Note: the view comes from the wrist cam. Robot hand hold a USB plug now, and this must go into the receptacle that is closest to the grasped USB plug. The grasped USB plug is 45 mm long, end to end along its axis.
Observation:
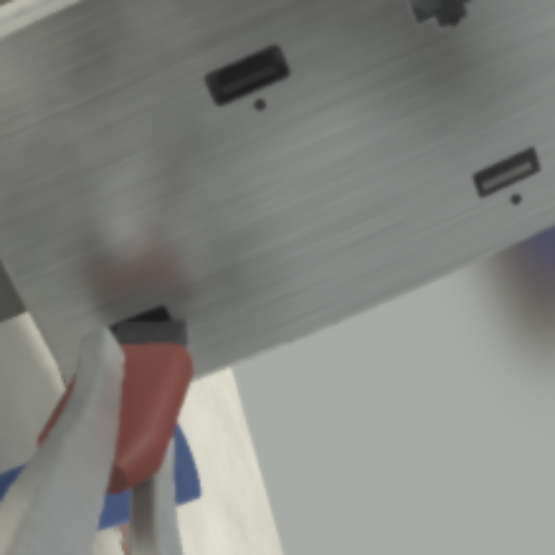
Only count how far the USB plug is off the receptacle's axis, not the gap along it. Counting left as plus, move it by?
3.1 mm
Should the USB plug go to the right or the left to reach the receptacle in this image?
The left
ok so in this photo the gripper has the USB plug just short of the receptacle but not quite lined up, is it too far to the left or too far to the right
too far to the right
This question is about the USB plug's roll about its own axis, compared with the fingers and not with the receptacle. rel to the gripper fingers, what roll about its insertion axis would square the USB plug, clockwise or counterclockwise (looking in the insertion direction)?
counterclockwise
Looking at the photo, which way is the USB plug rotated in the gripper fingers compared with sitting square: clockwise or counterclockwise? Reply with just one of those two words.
clockwise
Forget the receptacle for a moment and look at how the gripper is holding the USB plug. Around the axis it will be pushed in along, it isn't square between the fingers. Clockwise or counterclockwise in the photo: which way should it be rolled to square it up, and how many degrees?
counterclockwise, 19 degrees
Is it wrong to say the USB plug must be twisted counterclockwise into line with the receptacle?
No
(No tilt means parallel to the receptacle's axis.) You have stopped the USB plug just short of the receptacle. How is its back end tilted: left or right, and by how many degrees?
Left, 11°
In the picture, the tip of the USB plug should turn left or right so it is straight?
left
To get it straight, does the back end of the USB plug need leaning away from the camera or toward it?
Toward the camera
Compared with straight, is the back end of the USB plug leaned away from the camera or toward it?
Away from the camera
